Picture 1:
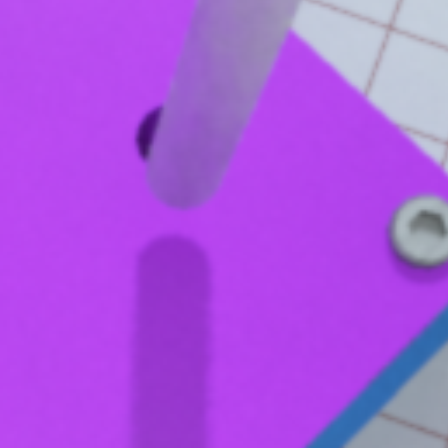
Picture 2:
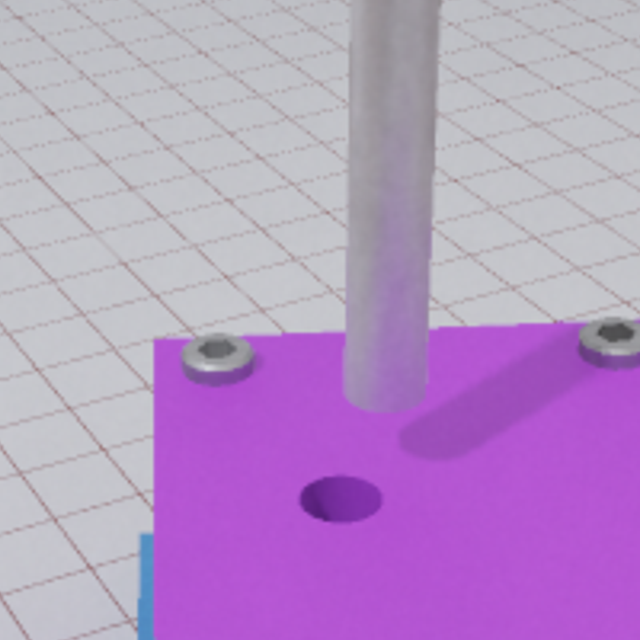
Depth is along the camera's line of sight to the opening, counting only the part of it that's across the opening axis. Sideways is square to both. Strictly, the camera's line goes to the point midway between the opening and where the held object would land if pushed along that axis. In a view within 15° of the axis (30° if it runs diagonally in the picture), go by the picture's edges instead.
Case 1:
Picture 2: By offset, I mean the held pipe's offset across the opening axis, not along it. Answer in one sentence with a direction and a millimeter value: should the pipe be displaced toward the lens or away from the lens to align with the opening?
It should be displaced 4 mm toward the lens.
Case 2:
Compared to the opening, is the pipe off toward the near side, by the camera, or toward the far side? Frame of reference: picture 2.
Toward the far side, 4 mm.
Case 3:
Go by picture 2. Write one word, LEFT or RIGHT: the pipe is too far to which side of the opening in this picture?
RIGHT
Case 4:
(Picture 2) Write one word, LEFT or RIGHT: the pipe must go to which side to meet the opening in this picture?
LEFT
